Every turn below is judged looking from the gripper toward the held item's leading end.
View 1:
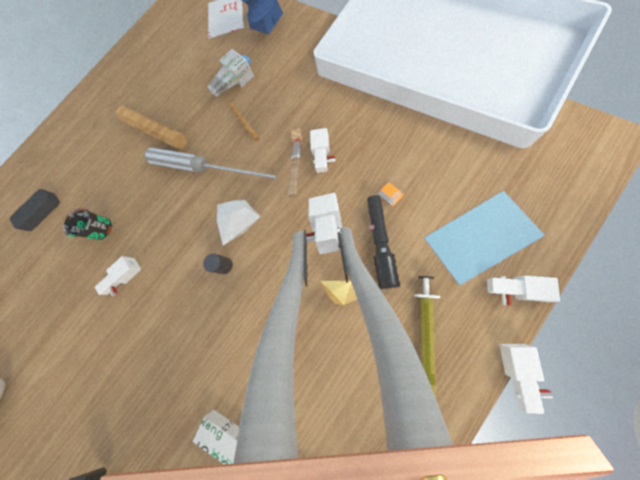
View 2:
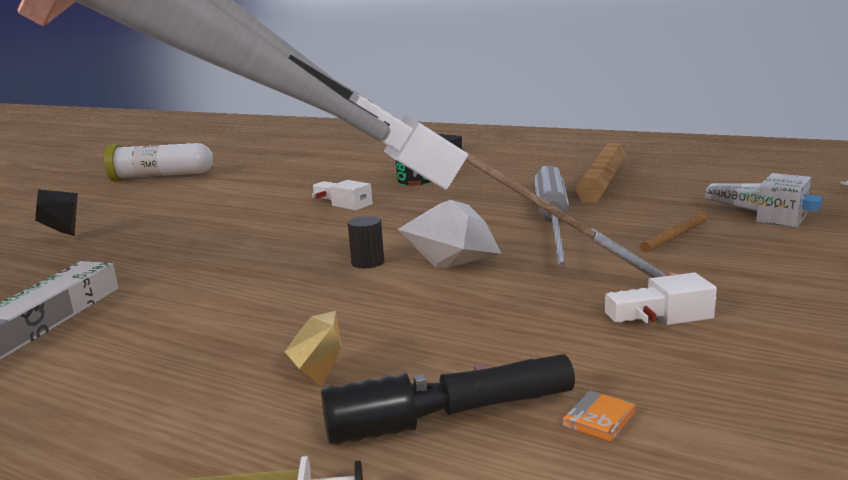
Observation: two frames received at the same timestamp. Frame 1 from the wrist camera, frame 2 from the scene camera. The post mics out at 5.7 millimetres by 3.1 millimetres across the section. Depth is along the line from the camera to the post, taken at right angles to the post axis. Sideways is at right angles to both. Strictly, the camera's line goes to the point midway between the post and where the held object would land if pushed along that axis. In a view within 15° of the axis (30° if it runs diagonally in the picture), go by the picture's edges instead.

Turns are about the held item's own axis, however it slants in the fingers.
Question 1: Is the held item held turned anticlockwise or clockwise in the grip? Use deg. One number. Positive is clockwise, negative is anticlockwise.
-9
